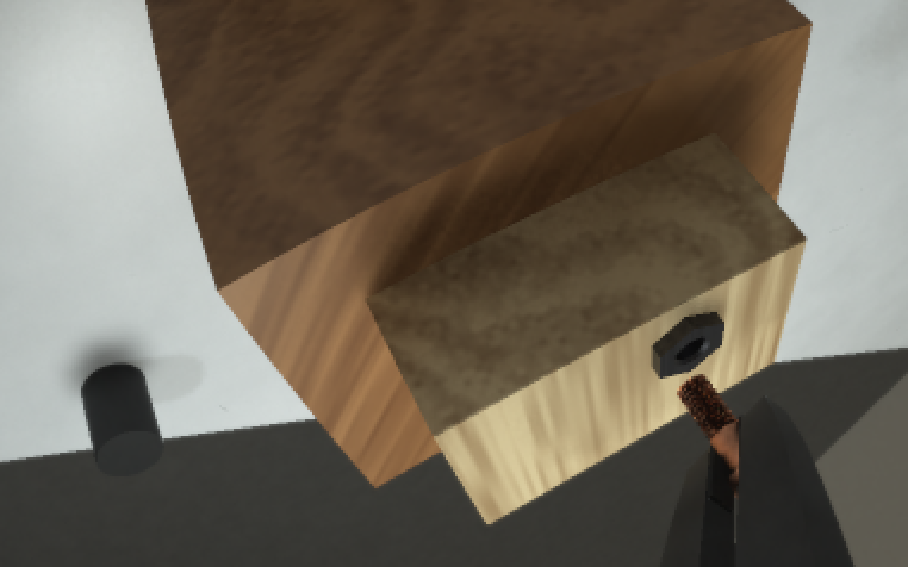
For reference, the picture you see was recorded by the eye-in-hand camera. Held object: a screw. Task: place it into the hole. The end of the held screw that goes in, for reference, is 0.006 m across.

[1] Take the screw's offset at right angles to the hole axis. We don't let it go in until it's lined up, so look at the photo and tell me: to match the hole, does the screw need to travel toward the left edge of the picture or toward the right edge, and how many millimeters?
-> Toward the right edge, 3.6 mm
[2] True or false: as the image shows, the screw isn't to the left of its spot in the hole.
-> False
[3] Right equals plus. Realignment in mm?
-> 3.6 mm
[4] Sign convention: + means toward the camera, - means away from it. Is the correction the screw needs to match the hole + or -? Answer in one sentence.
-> The correction is -.
